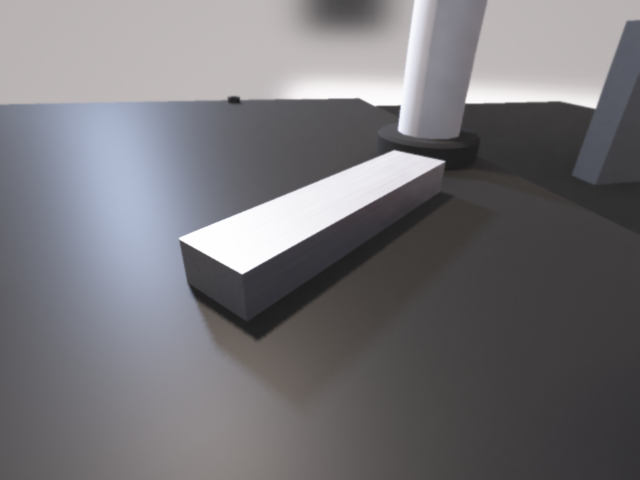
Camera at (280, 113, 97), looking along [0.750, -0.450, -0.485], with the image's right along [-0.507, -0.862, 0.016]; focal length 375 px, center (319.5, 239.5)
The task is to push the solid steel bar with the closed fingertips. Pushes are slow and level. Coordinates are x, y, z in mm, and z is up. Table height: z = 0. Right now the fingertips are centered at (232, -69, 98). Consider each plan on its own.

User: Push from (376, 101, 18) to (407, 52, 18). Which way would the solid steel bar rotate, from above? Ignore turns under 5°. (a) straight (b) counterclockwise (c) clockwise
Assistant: a

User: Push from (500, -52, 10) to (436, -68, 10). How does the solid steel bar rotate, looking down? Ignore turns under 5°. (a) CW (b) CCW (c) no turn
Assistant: a

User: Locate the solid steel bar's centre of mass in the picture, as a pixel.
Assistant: (343, 209)

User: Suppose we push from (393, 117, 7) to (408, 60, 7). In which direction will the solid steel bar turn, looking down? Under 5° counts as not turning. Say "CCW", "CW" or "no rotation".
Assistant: no rotation

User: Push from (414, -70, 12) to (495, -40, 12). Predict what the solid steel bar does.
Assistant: It slides, and turns counterclockwise by about 35° (seen from above).

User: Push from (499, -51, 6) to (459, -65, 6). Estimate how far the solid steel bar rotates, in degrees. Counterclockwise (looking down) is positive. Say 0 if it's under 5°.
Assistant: -16

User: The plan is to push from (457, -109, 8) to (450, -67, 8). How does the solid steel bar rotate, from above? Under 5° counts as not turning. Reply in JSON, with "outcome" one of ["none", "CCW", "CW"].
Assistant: {"outcome": "none"}

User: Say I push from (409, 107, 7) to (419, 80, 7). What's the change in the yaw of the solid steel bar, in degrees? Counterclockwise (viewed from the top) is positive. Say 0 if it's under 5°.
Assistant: 0
